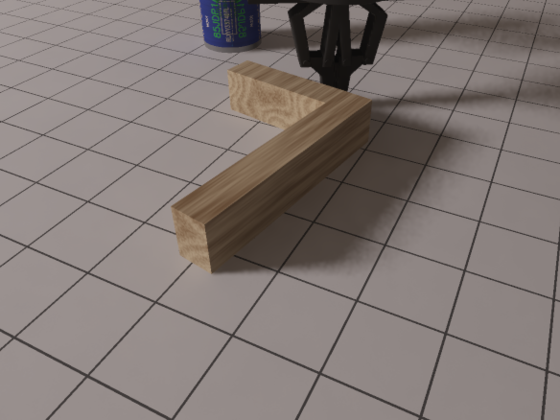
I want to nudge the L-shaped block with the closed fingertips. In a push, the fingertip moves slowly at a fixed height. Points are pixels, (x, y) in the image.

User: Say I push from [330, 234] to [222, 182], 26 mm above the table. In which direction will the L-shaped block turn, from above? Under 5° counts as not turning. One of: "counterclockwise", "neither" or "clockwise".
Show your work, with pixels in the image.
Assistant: In the image, it goes mostly left.
The center of mass is at [286, 140]. Projected to the push's height, it's at [286, 124].
The push's line passes below the center of mass.
Pushing left, below the center of mass, turns it clockwise.
Answer: clockwise
